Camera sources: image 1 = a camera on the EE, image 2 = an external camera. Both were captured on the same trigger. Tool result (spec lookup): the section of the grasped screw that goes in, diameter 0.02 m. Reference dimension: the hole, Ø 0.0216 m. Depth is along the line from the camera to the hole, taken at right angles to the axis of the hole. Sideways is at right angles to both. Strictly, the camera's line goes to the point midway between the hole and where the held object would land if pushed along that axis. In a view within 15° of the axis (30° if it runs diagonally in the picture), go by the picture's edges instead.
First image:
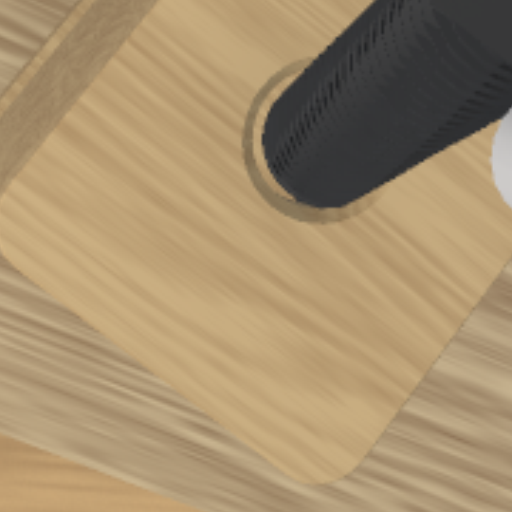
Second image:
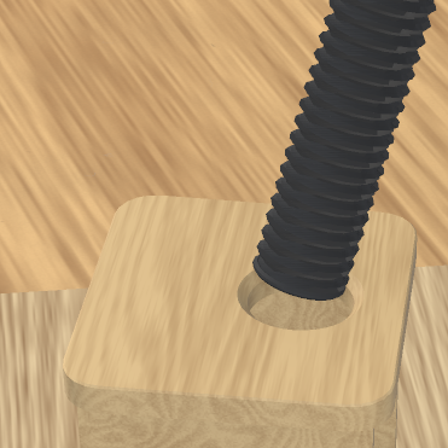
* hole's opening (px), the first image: (324, 139)
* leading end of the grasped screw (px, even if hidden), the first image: (323, 142)
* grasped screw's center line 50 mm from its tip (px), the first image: (422, 67)
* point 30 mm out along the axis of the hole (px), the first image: (381, 172)
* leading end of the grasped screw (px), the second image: (298, 279)
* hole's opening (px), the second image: (300, 293)
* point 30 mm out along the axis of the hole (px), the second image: (300, 165)
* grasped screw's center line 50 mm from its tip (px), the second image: (369, 49)
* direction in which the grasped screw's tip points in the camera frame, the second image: [-0.32, 0.85, 0.42]
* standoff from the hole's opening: 0.31 cm
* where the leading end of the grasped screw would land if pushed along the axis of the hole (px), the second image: (298, 291)
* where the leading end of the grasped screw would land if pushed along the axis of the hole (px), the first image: (318, 139)
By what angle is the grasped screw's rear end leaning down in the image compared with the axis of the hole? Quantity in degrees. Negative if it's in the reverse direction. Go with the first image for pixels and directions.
-16
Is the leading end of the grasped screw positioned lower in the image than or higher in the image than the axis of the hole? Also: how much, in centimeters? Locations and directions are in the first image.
lower, 0.05 cm
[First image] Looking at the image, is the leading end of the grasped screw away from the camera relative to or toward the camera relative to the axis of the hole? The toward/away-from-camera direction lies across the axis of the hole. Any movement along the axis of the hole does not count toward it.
toward
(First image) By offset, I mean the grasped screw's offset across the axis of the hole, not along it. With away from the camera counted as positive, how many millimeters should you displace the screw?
0.8 mm
